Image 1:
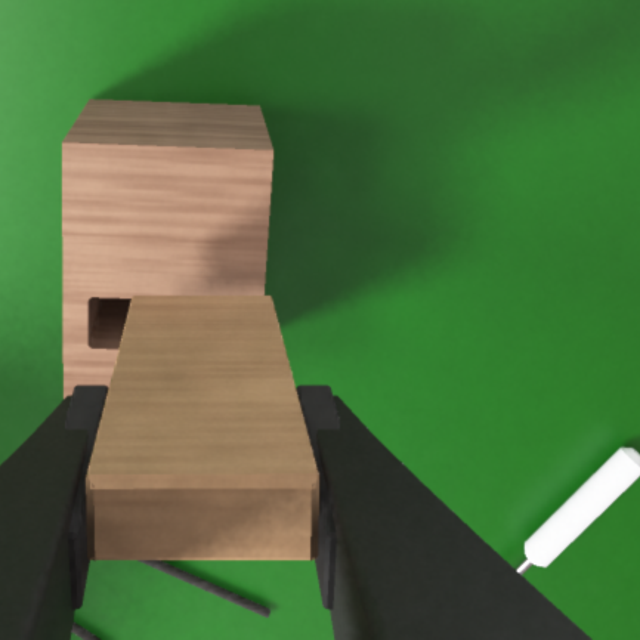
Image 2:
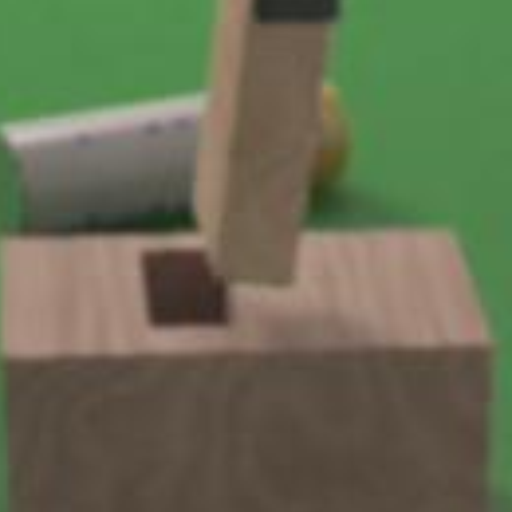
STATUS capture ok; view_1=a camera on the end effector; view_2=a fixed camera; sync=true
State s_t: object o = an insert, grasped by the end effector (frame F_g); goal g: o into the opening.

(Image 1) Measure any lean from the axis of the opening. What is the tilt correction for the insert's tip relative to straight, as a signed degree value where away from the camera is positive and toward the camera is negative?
-8°
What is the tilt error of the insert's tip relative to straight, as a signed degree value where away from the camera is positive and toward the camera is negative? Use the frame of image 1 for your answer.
+8°
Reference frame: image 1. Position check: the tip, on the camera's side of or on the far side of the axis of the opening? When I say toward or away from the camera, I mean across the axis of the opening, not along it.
Camera's side
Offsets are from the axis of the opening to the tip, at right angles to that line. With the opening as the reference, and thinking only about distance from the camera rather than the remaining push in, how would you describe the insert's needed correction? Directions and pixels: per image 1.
Further from the camera
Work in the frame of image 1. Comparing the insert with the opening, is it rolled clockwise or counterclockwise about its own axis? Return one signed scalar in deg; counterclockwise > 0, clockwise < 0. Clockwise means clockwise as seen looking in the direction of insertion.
2
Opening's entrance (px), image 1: (155, 325)
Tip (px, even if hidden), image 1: (201, 319)
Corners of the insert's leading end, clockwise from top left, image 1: (135, 296), (268, 296), (267, 342), (136, 342)
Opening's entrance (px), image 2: (187, 287)
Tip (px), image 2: (241, 249)
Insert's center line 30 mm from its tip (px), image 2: (268, 50)
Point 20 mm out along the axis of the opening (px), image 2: (184, 159)
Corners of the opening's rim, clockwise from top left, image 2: (138, 249), (223, 247), (238, 326), (148, 328)
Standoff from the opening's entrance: 10.0 mm
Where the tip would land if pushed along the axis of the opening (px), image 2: (242, 312)
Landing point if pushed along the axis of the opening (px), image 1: (201, 297)
